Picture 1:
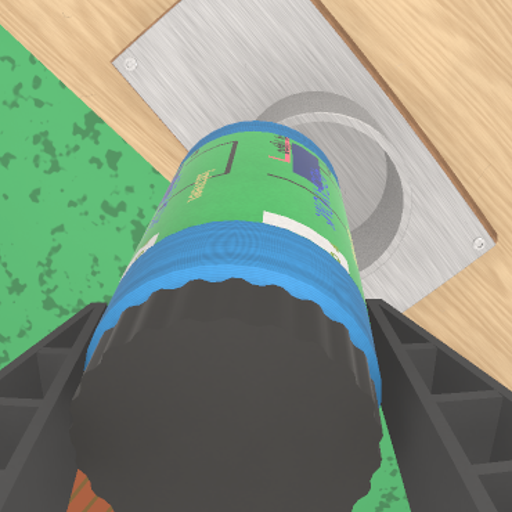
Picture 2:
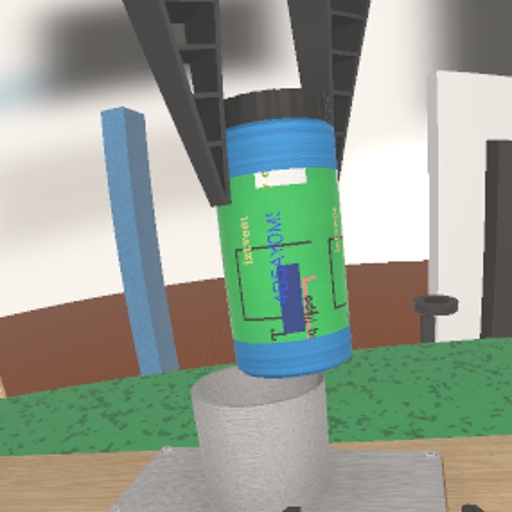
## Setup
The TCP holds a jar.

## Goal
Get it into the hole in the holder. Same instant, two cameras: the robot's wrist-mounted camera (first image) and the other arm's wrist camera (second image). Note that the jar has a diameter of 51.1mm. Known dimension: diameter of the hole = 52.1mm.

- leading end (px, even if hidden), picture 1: [256, 201]
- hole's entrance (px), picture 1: [320, 204]
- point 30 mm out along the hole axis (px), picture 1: [324, 237]
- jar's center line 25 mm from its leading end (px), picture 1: [252, 232]
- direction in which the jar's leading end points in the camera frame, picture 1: [0.09, -0.35, 0.93]
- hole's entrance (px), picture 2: [257, 381]
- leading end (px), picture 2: [295, 361]
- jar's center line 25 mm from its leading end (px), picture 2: [288, 305]
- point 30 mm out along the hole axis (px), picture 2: [250, 312]
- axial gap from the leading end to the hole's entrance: 4.1 mm
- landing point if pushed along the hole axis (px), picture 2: [295, 370]
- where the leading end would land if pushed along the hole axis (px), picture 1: [257, 197]

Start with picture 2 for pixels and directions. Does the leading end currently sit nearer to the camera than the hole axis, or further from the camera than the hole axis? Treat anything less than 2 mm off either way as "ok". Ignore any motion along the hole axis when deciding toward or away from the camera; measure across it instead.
further

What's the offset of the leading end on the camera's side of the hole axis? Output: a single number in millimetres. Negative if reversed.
-9.5

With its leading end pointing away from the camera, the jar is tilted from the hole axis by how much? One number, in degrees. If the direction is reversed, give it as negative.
-2

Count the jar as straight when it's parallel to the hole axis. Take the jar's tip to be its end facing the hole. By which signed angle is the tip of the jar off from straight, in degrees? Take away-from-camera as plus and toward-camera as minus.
-2°

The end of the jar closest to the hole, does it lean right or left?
It leans right.

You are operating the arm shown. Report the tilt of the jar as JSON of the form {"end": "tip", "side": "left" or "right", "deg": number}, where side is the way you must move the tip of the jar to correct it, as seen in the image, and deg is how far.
{"end": "tip", "side": "left", "deg": 2}

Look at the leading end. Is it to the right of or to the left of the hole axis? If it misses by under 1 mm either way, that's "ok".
right

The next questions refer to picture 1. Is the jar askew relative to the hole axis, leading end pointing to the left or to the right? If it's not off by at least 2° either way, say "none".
none
